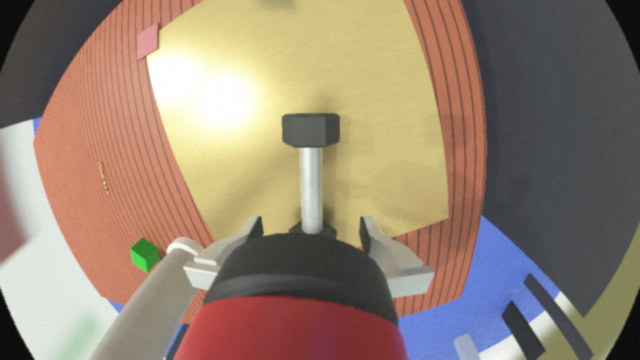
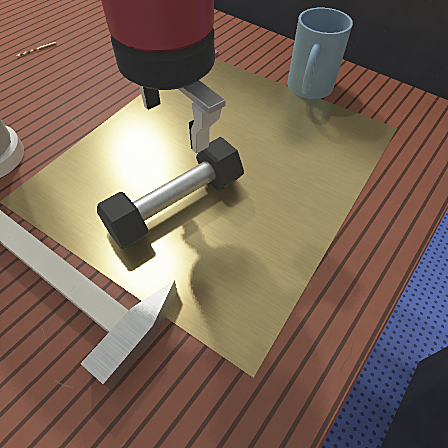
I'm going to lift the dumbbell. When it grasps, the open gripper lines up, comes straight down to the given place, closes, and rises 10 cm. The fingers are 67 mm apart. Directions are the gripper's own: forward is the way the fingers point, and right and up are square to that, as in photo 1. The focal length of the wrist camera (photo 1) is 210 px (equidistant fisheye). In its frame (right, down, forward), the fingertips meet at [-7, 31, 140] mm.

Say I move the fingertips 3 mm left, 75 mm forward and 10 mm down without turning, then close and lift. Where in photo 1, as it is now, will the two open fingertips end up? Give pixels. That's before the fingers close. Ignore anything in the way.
[280, 195] and [345, 195]

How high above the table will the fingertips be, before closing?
40 mm

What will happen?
The fingers miss it, and close on air.
